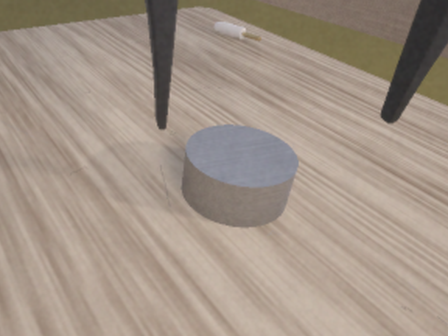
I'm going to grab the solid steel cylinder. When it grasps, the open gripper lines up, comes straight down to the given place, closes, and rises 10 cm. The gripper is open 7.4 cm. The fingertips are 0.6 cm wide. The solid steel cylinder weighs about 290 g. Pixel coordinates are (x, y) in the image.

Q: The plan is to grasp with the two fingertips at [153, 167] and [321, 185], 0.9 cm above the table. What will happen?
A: It's held firmly, and lifts cleanly.
